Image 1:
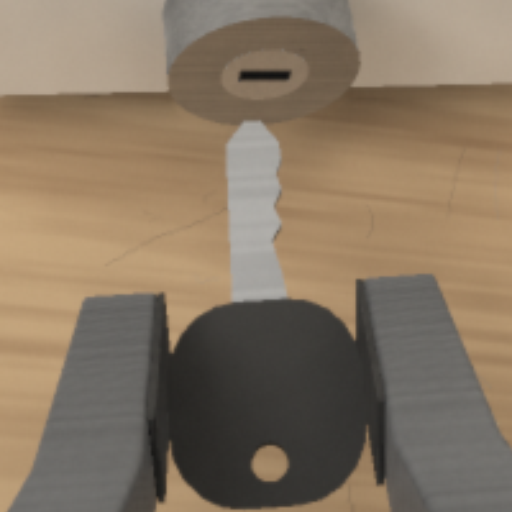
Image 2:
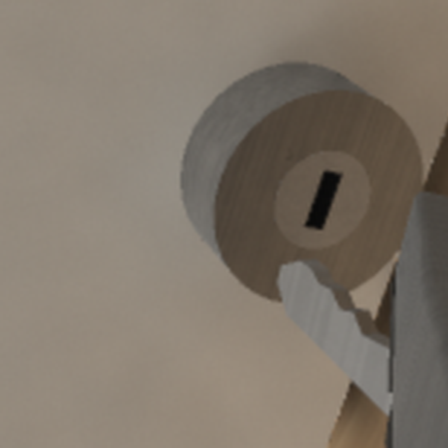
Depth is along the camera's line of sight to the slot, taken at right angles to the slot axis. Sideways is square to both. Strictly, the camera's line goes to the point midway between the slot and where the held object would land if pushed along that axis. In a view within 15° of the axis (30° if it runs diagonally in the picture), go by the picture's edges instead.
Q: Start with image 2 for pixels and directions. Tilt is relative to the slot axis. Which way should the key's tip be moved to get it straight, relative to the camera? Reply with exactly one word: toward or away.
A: away
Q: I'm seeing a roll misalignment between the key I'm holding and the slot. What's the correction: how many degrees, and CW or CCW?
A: 9.3° CW
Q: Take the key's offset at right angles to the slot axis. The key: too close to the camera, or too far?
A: Too close
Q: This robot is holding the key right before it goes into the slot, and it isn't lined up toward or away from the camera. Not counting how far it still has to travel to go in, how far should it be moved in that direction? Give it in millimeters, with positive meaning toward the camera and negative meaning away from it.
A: -6 mm
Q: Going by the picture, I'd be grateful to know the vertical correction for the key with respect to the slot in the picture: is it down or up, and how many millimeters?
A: Up, 9 mm
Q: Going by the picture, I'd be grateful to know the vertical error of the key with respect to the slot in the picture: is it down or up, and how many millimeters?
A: Down, 9 mm
